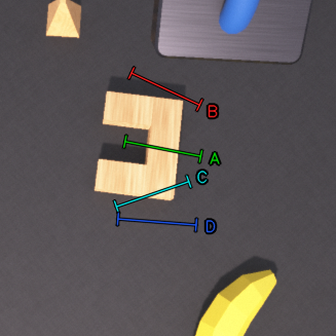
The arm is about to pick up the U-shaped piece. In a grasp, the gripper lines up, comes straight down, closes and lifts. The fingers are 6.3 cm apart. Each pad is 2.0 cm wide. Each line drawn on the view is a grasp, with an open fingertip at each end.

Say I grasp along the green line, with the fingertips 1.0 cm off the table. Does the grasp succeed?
Yes
